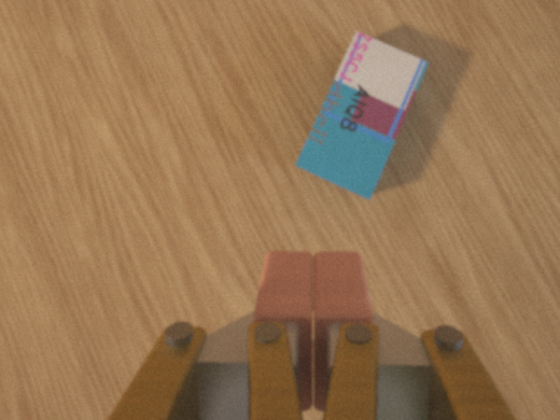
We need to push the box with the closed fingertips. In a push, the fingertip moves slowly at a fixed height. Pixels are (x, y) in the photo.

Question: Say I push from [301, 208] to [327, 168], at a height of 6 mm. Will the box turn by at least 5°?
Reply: No.
